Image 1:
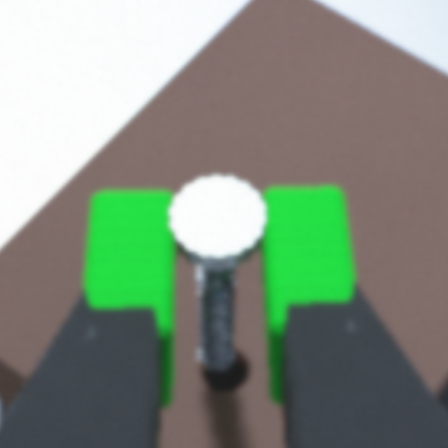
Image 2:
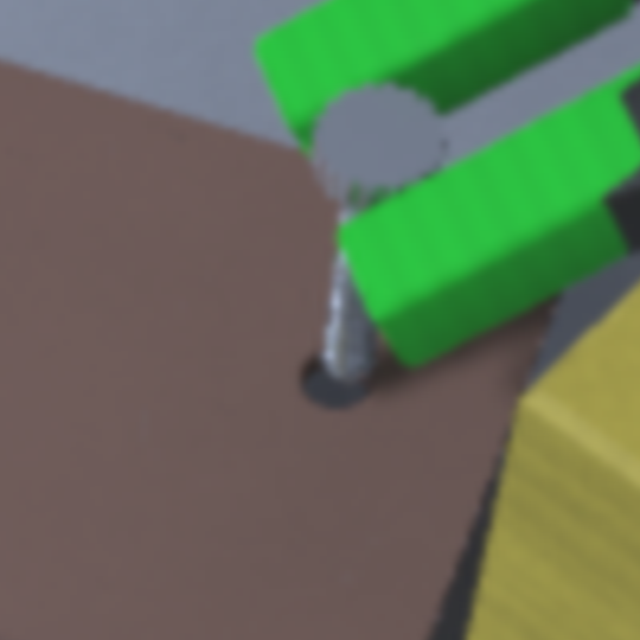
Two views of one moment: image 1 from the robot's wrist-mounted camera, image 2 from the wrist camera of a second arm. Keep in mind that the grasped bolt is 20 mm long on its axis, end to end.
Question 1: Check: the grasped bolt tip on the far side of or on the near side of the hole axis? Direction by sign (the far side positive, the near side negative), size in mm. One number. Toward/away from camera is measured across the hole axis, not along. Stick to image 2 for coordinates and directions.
-0.6
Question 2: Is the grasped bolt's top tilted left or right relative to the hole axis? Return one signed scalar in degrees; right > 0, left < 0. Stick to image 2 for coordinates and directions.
0
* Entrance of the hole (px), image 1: [225, 369]
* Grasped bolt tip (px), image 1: [216, 355]
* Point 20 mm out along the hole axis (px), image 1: [227, 235]
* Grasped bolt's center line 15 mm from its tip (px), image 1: [217, 255]
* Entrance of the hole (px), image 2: [336, 378]
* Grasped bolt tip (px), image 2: [348, 360]
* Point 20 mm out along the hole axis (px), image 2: [365, 163]
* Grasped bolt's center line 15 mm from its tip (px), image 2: [371, 199]
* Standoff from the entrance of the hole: 2.7 mm
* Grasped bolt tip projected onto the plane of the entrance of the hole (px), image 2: [344, 388]
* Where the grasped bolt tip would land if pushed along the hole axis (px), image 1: [216, 372]
